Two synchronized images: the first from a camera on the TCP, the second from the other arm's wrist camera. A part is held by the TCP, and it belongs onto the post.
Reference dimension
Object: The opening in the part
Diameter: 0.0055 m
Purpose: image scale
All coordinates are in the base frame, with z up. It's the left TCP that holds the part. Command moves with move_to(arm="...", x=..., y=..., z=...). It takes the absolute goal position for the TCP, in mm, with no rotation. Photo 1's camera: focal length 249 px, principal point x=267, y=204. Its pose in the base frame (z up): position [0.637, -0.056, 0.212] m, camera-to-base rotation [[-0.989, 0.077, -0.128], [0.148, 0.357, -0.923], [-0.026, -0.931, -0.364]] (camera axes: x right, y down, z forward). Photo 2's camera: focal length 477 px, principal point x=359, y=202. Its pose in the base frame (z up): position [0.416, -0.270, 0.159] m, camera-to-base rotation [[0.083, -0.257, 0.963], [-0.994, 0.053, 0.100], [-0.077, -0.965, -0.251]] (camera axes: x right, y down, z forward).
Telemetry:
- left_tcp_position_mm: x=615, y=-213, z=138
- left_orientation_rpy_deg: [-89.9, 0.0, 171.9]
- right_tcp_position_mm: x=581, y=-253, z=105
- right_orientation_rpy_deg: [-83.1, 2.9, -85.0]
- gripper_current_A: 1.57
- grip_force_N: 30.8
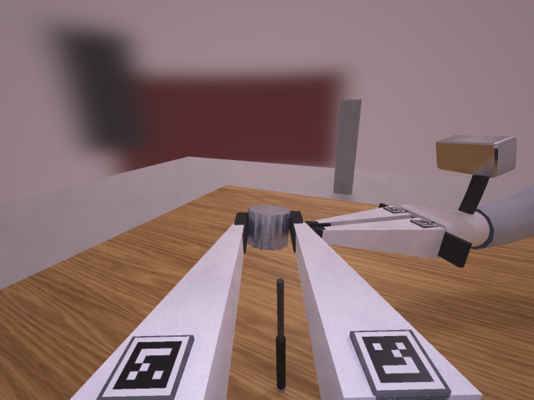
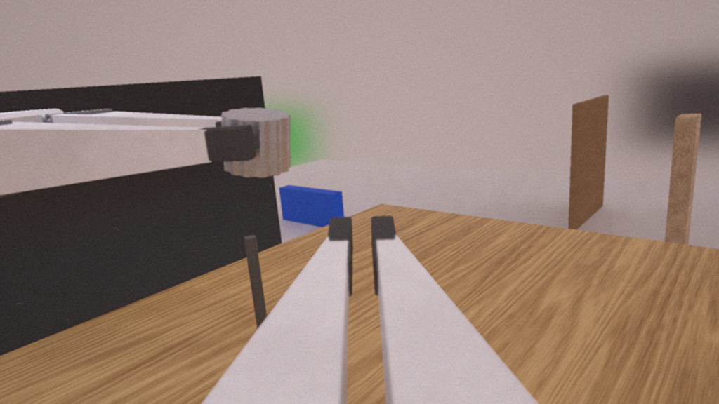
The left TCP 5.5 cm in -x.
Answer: move_to(arm="left", x=560, y=-213, z=138)

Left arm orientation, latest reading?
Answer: [-89.9, 0.0, 171.9]
